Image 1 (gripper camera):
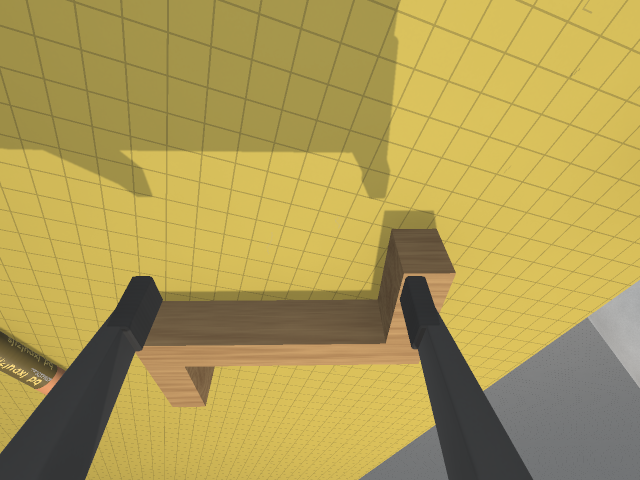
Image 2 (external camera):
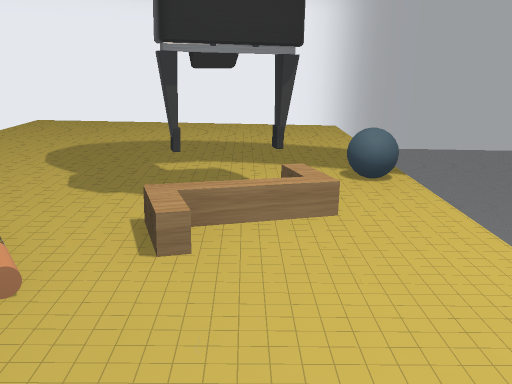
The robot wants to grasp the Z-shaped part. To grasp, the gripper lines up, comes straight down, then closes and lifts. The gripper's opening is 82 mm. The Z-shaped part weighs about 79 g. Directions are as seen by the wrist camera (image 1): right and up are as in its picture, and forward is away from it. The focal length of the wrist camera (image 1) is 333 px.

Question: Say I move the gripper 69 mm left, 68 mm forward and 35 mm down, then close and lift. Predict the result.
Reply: A finger hits the Z-shaped part on the way in.
